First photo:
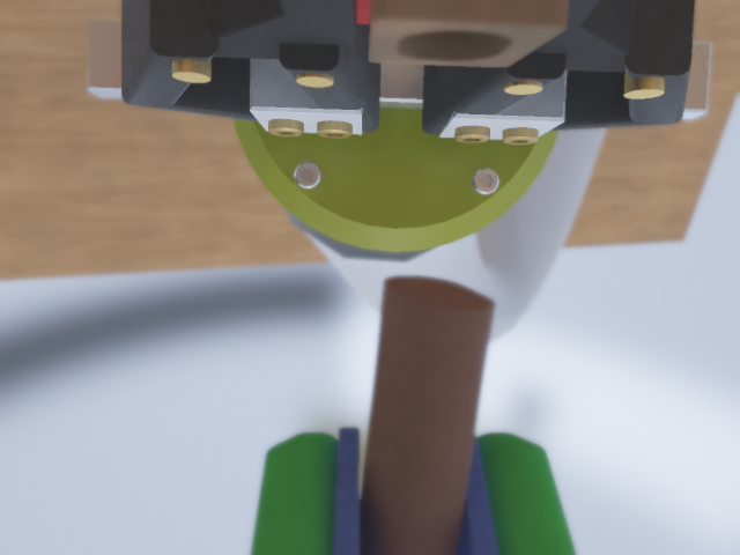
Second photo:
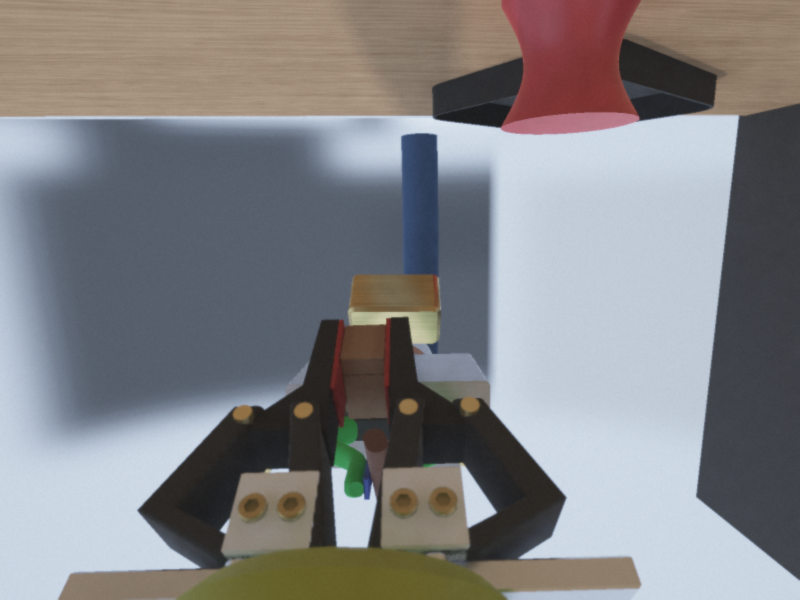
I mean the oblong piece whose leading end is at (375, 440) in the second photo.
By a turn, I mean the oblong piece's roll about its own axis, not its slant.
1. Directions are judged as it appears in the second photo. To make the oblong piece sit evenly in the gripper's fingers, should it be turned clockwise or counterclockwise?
Clockwise

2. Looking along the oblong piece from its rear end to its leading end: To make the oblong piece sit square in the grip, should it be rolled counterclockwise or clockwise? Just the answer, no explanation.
Counterclockwise
